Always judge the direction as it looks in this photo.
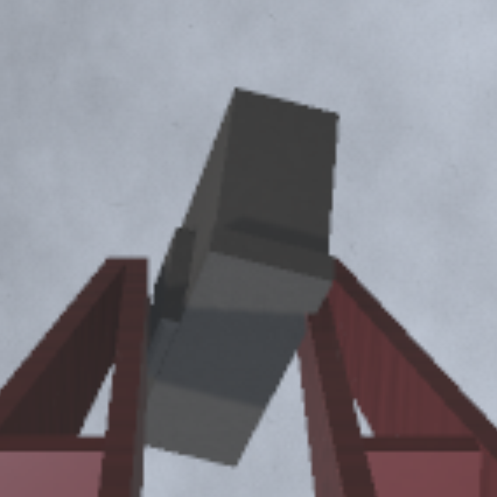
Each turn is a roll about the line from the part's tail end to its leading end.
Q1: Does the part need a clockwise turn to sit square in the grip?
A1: no
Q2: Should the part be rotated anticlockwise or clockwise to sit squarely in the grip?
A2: anticlockwise
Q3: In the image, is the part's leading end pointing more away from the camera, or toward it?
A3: away
